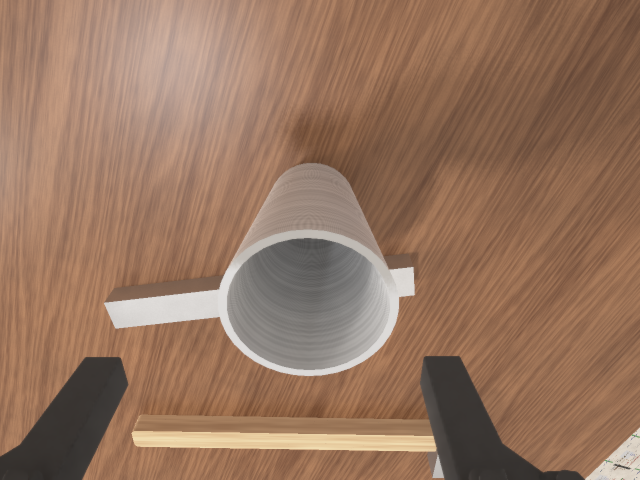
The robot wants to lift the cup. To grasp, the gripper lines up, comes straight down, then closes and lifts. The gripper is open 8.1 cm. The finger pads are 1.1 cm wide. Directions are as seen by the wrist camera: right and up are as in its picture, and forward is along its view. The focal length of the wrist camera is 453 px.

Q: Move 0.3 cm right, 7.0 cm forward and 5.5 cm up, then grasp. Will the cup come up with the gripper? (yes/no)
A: no

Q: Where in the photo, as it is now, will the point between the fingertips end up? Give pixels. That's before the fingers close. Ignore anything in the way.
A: [296, 195]

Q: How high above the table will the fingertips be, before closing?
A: 7.1 cm
